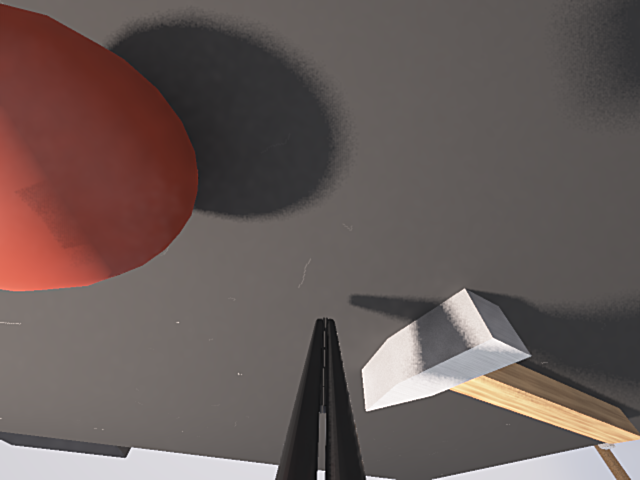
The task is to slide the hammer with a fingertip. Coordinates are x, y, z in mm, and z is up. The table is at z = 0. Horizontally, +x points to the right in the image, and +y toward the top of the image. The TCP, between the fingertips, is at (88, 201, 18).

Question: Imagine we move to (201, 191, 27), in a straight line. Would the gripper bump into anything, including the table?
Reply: Yes.

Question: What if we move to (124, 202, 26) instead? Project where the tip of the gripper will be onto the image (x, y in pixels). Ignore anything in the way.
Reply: (403, 341)

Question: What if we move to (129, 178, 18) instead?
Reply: (399, 349)

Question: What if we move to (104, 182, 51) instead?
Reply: (360, 418)

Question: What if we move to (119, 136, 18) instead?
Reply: (371, 380)
